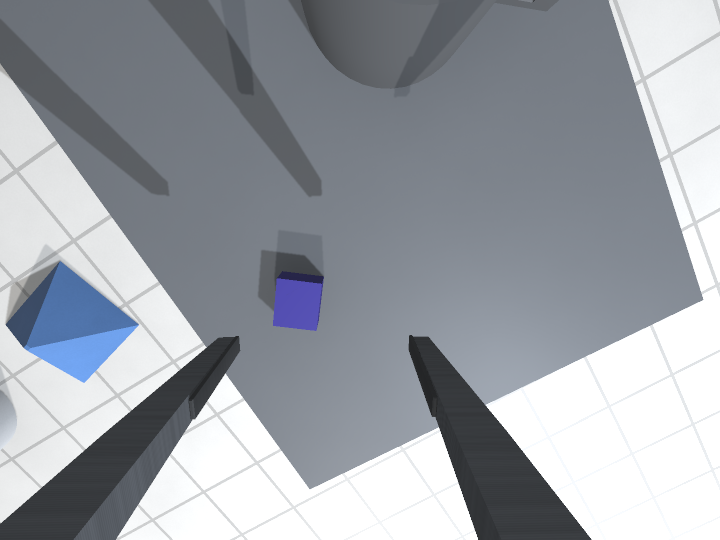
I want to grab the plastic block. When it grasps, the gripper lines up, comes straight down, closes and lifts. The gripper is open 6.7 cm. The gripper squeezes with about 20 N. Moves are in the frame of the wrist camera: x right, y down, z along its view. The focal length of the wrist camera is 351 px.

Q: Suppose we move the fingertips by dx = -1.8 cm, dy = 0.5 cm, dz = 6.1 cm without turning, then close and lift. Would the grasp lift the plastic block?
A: No.
